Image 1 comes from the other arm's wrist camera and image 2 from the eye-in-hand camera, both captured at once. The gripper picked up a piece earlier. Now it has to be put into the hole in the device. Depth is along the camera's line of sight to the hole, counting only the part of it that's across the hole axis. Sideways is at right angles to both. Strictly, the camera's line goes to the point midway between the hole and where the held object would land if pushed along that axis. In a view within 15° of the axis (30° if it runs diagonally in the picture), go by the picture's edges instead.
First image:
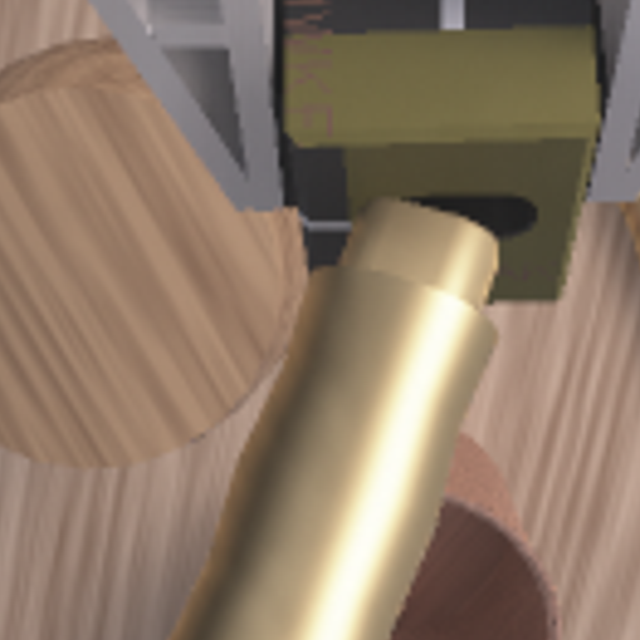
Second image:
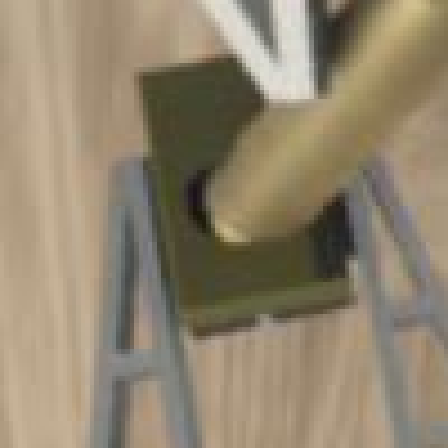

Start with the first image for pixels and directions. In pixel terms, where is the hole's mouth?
(459, 219)

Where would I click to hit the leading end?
(431, 230)

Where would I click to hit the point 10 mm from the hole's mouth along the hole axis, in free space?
(465, 333)

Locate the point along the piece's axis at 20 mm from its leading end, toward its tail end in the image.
(348, 457)

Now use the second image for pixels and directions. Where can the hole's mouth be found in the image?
(232, 195)

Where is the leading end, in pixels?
(252, 209)

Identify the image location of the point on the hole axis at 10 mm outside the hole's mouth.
(222, 175)

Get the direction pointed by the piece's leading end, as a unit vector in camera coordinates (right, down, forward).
[-0.30, 0.33, 0.89]

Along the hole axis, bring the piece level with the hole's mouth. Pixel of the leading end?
(254, 213)

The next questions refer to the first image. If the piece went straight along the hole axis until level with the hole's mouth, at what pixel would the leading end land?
(430, 204)

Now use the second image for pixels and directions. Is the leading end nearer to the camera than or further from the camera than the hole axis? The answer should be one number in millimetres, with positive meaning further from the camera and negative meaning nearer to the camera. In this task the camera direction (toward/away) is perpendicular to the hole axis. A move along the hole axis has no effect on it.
-4

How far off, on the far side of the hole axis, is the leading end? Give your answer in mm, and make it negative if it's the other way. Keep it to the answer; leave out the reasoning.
-4

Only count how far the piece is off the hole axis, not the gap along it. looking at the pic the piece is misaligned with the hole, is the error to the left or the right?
to the right

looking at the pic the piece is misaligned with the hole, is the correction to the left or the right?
to the left

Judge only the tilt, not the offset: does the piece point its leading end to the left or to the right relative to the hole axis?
Left

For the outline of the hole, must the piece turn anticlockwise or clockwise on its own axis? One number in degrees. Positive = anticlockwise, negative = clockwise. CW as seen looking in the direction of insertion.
-4
